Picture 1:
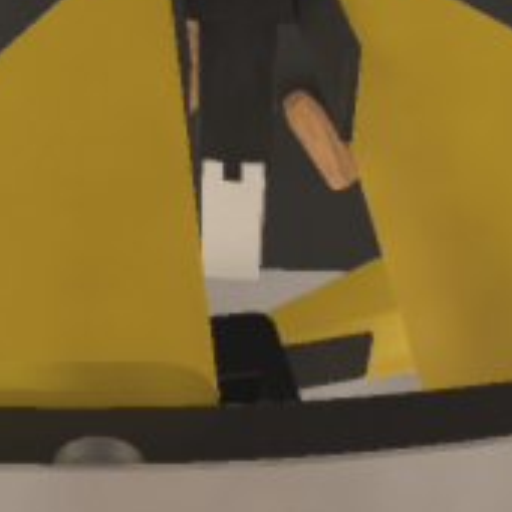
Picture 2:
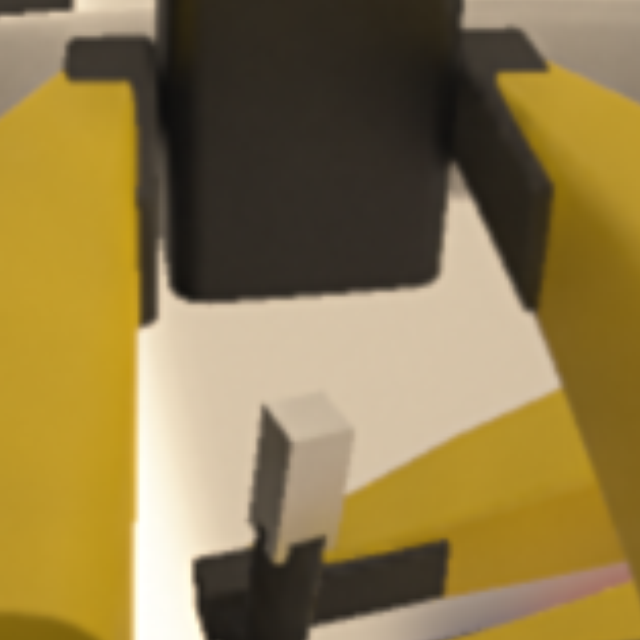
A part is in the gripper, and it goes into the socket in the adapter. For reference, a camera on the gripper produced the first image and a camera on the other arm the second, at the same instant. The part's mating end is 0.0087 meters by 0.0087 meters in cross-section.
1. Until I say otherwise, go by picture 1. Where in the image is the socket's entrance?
(236,394)
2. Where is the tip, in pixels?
(232,264)
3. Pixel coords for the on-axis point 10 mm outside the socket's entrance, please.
(238,351)
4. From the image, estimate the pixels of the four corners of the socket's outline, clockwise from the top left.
(205,379), (257,373), (268,409), (214,415)
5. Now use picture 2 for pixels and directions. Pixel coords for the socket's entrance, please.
(350,242)
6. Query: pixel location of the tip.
(308,415)
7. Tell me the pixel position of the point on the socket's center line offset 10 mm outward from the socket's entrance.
(346,315)
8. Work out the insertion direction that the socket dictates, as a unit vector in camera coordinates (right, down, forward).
[-0.03, -0.92, -0.40]
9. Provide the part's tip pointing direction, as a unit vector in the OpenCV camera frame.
[0.04, -0.92, -0.39]
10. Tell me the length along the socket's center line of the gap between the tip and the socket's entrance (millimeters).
25.4 mm
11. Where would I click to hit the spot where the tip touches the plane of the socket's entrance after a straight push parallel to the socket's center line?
(317,240)
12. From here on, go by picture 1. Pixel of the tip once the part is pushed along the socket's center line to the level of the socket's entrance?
(226,380)
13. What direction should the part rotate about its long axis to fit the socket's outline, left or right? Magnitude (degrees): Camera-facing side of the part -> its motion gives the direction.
right, 16 deg
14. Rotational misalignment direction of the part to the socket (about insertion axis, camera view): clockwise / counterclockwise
clockwise
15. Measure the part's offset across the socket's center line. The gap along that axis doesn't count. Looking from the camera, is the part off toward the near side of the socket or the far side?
Far side
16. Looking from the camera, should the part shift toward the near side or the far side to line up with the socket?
Near side
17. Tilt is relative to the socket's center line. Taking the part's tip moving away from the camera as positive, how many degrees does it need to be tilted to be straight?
4°
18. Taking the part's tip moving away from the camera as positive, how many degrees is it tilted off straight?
-4°
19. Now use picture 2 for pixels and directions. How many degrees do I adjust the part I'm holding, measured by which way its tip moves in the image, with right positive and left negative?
-4°
